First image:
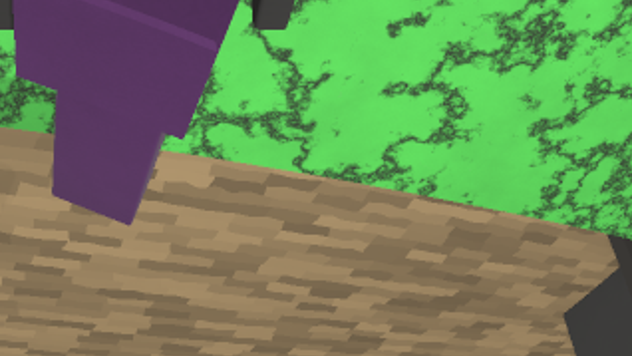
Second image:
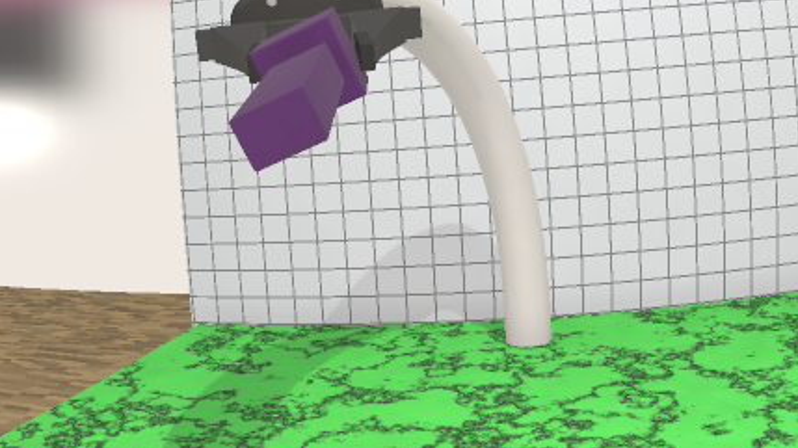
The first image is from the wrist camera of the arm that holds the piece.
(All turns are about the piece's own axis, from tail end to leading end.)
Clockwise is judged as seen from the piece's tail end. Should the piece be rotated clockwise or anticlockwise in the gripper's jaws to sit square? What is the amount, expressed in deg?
20.7 deg anticlockwise

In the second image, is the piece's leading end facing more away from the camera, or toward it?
toward
